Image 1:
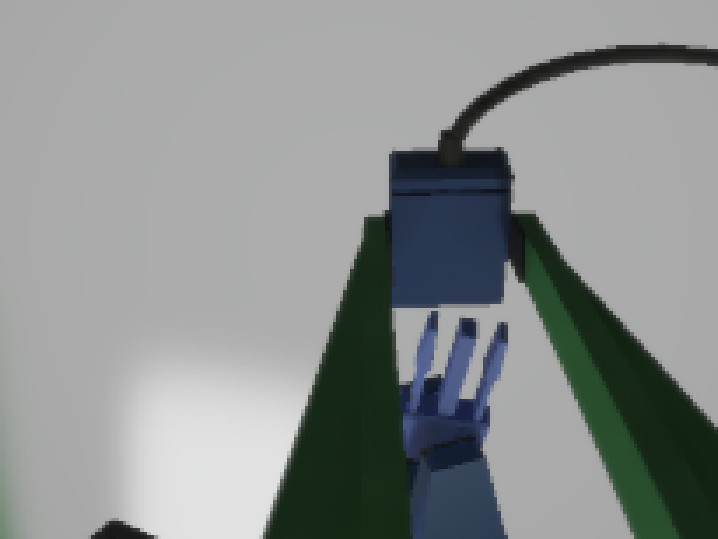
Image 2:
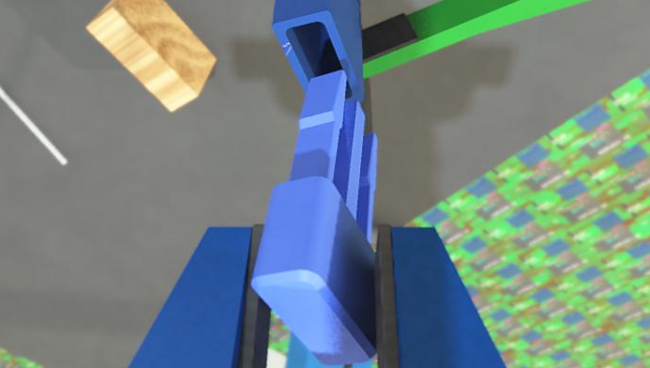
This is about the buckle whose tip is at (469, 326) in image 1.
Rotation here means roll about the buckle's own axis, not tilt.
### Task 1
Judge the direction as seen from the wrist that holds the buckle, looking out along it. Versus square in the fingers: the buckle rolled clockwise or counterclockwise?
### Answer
counterclockwise

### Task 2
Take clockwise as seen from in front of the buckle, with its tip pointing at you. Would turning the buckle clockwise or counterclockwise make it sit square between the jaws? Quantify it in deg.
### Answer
counterclockwise, 23°

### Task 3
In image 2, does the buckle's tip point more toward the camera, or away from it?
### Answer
away
